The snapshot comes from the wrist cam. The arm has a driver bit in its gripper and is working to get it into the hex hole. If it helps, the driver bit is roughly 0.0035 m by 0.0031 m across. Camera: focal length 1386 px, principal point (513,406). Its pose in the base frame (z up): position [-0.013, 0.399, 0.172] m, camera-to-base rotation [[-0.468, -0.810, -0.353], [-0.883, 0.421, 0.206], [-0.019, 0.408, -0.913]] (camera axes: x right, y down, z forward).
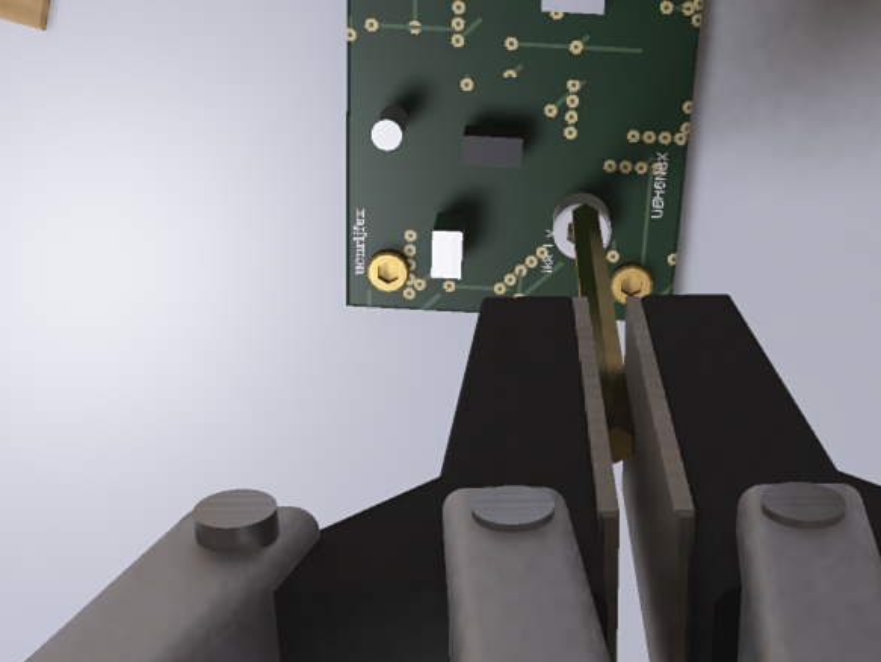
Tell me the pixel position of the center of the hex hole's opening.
(582,232)
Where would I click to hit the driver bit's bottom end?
(584,217)
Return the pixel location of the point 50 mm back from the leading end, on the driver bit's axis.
(606,376)
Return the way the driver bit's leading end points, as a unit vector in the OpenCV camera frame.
[0.01, -0.40, 0.92]
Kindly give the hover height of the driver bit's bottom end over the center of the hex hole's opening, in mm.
1.5 mm
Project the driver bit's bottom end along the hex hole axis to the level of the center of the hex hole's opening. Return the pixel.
(584,213)
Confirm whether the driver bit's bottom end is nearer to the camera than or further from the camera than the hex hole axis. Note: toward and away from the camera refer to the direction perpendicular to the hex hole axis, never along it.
nearer
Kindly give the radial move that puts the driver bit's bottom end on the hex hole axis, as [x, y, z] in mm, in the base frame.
[-2.0, 1.3, 0.0]
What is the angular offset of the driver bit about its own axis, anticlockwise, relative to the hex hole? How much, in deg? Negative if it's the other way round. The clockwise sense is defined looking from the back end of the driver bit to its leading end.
4
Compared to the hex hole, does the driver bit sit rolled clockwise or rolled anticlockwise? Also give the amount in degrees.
anticlockwise, 4°
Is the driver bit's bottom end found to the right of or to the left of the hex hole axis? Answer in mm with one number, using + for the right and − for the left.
0.5
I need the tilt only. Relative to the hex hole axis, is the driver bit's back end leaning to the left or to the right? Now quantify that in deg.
right, 1°
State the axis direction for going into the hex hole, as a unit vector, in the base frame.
[0.00, 0.00, -1.00]
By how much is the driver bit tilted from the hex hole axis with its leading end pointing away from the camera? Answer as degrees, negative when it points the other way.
0
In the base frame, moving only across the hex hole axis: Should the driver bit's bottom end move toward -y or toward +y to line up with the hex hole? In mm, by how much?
+y, 1.3 mm
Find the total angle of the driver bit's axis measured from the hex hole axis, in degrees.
1°
